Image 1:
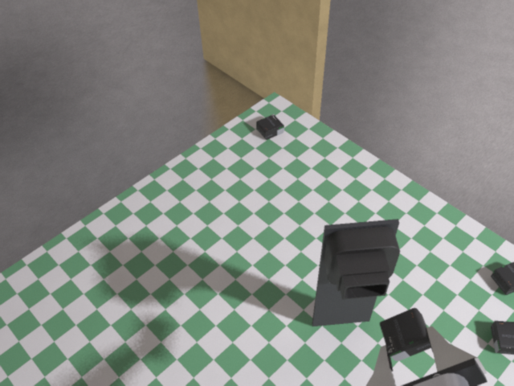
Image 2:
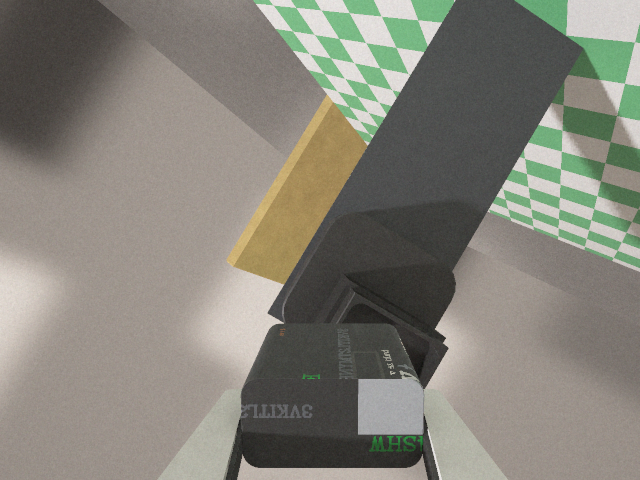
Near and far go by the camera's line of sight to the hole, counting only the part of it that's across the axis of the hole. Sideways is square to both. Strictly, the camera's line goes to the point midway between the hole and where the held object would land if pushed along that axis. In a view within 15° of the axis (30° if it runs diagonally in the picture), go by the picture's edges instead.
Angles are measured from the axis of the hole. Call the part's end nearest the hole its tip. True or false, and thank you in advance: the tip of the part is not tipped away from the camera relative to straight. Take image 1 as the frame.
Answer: False

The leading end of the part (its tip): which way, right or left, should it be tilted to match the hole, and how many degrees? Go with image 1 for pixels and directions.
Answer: Right, 2.7°

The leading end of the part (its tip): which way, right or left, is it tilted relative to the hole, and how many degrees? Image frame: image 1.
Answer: Left, 2.7°

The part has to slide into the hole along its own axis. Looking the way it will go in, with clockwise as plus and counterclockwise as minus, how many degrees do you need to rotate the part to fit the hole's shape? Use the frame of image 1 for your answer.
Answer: +31.3°

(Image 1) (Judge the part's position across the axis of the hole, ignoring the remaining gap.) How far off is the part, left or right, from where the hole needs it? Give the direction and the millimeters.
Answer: 21.5 mm right
